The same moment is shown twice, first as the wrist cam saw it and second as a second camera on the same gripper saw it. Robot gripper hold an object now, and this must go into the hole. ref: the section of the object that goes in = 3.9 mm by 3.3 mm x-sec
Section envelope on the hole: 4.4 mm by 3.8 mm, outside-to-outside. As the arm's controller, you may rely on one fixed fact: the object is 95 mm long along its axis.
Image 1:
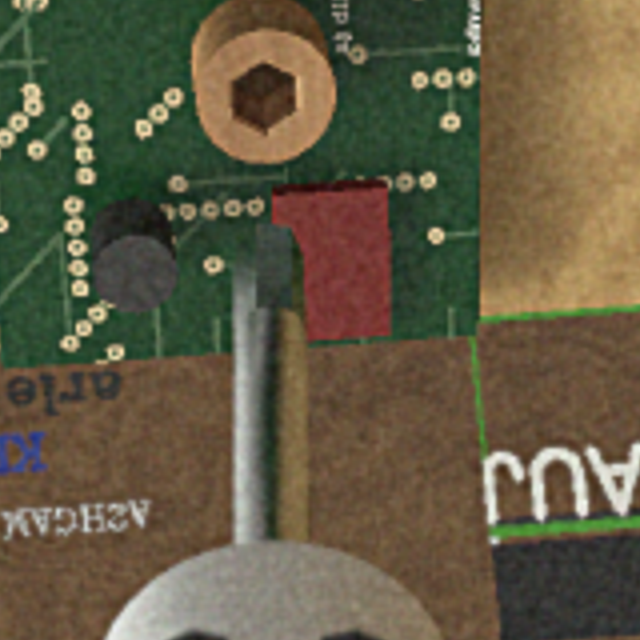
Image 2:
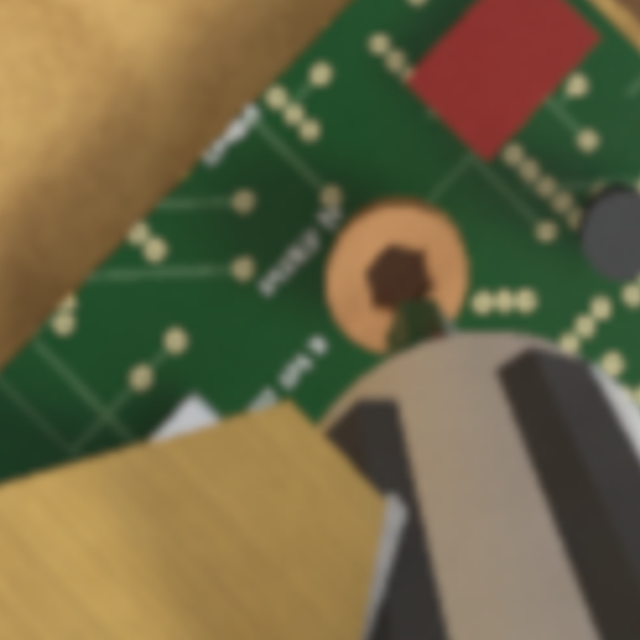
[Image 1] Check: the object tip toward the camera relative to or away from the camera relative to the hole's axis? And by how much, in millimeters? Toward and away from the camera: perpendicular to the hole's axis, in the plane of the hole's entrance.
away, 0.6 mm
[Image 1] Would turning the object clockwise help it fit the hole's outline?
Yes.
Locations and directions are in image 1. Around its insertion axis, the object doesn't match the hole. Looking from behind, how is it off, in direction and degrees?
Counter-clockwise by 20.4°
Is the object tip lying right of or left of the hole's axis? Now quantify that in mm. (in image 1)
left, 1.3 mm
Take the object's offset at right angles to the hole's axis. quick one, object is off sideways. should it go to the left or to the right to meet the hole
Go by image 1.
to the right
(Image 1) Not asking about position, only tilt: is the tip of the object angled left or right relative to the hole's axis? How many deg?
right, 4.2 degrees
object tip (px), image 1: (269, 249)
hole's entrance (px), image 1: (266, 97)
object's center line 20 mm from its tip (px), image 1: (271, 436)
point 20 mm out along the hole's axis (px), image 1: (294, 250)
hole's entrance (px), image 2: (396, 279)
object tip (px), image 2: (419, 330)
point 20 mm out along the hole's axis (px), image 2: (393, 330)
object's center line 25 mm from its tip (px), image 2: (450, 439)
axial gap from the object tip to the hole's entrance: 18.2 mm
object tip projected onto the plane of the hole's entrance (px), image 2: (420, 284)
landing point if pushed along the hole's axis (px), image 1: (246, 110)
